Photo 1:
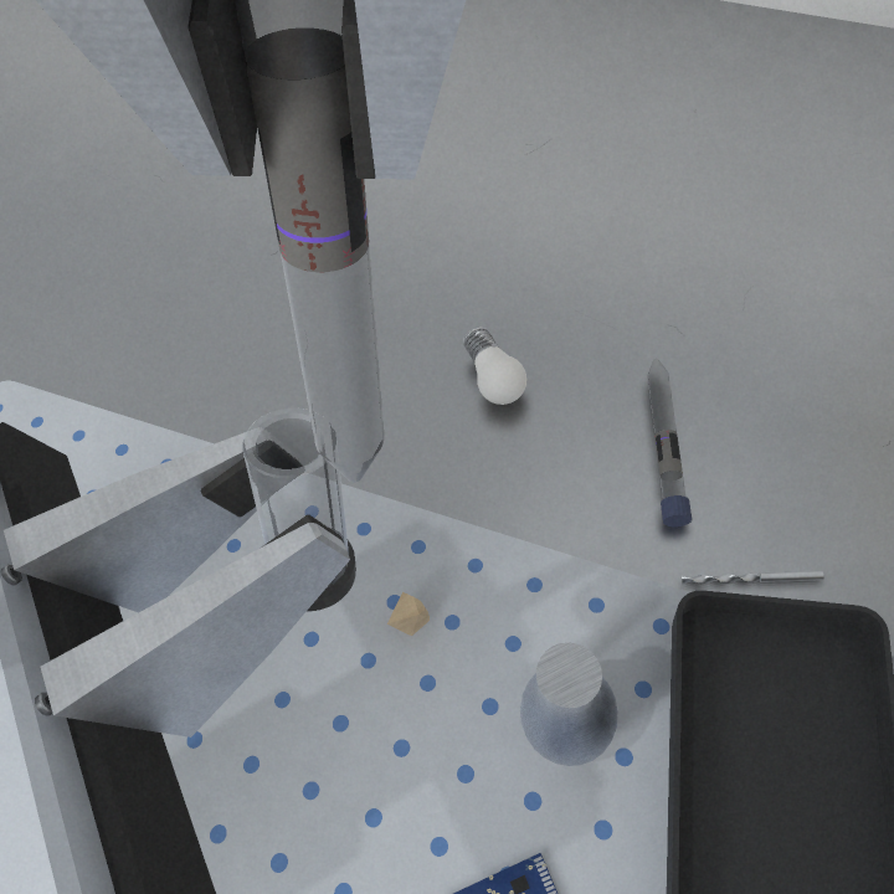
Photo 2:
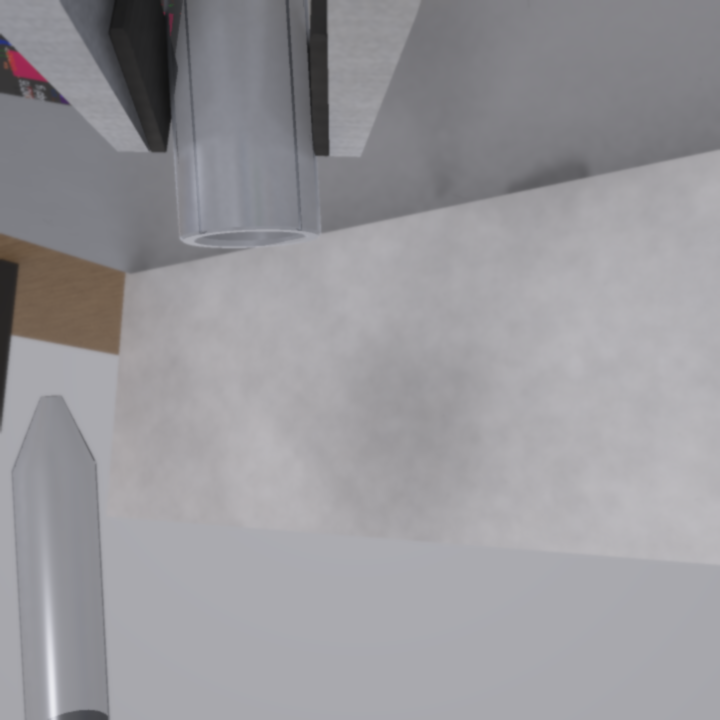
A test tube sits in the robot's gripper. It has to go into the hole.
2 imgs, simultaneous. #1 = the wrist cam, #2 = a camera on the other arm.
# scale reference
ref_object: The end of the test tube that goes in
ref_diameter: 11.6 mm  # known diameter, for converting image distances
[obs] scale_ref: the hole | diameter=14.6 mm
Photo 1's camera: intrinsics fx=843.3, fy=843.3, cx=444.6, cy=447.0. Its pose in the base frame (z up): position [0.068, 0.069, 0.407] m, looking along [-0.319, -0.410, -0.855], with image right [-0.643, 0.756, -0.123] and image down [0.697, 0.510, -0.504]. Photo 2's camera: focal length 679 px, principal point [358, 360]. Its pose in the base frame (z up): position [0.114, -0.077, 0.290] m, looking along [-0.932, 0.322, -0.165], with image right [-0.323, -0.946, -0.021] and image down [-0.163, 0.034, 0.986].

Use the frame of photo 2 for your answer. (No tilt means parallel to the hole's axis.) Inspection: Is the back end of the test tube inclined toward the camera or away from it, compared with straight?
The back end is inclined 2° toward the camera.
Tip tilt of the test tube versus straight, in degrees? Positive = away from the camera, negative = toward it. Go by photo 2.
+2°
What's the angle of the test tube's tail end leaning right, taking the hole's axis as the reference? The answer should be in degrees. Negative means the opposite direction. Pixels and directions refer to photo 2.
-1
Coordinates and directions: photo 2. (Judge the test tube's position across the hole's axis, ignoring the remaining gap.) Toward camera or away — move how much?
10.4 mm toward the camera.
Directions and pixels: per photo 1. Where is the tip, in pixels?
[354, 475]
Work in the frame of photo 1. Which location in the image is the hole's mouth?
[289, 440]
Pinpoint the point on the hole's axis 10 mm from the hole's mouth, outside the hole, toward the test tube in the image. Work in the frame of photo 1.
[284, 408]
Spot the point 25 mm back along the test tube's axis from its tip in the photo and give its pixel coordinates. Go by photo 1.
[341, 377]
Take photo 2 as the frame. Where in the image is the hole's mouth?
[251, 239]
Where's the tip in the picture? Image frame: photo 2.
[51, 396]
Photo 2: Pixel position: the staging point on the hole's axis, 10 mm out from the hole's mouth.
[256, 308]
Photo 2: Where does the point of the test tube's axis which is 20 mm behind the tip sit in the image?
[58, 530]
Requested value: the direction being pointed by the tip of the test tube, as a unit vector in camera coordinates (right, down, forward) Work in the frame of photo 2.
[-0.04, -1.00, -0.02]
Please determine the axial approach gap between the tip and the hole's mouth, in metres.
0.0212
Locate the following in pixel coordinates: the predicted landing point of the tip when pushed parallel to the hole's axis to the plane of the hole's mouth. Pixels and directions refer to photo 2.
[39, 252]
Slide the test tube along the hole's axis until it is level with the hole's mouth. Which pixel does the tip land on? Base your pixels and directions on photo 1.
[360, 543]
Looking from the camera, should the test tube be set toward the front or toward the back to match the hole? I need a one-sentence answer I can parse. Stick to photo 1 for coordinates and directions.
It should be set toward the back.
